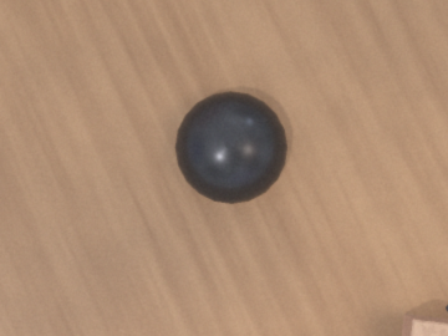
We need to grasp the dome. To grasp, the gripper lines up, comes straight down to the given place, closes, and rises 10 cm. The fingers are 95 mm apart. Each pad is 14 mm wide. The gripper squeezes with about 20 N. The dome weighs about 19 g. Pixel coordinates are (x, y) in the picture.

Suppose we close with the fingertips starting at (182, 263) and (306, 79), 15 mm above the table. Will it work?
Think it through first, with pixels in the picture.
Way in: clear.
The fingers overlap it by 9 mm from their tips.
They meet a corner or a slope.
That's too steep for friction to hold.
Answer: No.
